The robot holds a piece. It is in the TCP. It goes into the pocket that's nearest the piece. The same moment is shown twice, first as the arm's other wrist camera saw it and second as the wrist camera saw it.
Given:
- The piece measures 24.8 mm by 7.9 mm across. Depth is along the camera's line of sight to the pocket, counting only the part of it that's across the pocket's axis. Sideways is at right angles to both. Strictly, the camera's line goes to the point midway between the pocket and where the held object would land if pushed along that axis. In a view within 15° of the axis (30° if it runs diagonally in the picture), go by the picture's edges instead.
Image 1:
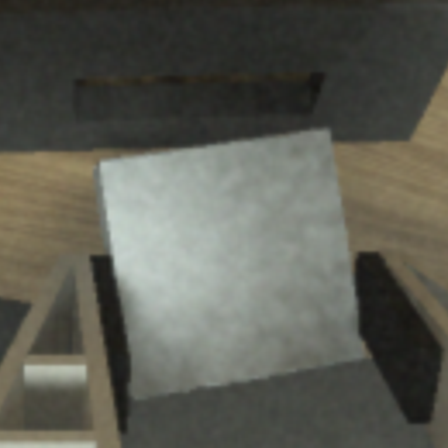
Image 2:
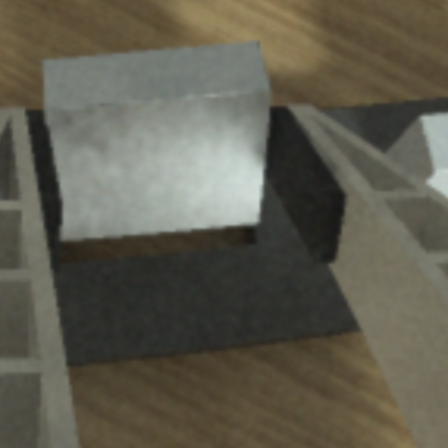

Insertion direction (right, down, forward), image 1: [0.00, -0.91, 0.42]
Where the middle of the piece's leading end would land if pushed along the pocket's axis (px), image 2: (149, 223)
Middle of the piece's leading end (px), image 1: (209, 147)

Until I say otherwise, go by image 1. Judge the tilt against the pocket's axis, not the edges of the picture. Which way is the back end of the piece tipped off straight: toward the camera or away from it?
The back end is tipped away from the camera.

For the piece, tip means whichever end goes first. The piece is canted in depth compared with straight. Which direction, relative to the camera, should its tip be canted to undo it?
Away from the camera
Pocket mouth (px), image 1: (197, 97)

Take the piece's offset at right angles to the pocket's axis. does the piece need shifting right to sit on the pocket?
no

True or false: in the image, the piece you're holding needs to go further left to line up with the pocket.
True
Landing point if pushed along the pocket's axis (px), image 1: (205, 93)
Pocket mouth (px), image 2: (153, 217)

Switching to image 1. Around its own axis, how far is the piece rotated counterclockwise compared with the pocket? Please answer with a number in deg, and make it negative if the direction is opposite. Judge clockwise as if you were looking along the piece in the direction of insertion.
-4

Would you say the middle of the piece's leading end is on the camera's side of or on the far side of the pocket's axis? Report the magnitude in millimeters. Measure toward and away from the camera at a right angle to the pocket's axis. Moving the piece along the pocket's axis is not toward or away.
0.8 mm to the camera's side
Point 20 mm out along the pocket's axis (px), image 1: (209, 270)
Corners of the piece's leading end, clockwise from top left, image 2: (59, 192), (248, 175), (258, 224), (61, 241)
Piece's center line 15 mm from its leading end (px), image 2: (156, 131)
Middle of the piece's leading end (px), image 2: (157, 208)

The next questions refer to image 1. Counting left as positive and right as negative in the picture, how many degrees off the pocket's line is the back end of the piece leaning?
-5°
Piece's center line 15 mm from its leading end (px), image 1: (230, 286)

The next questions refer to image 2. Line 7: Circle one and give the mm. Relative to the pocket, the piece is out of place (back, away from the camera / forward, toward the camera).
Forward, toward the camera, 1.1 mm
